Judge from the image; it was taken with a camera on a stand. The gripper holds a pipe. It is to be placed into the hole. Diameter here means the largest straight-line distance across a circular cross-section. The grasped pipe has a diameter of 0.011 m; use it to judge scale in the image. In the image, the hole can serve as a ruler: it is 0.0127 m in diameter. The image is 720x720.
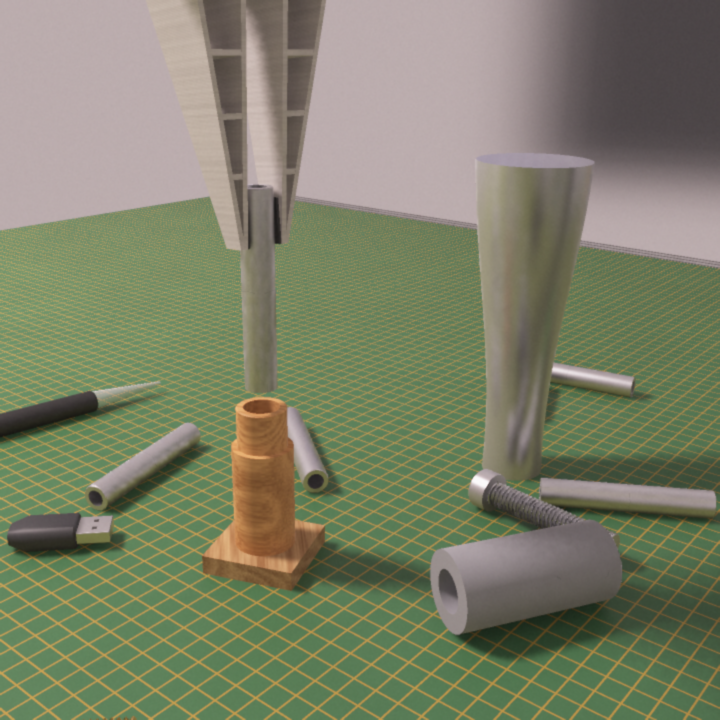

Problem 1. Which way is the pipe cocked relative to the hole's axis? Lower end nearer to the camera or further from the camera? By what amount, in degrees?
0 deg
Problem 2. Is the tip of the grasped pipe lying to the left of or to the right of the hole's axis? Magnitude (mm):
right, 0.1 mm
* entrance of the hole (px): (261, 406)
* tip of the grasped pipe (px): (261, 387)
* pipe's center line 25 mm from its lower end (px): (259, 315)
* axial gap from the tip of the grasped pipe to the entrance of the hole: 7.5 mm
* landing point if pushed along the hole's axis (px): (261, 407)
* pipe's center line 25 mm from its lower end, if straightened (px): (259, 315)
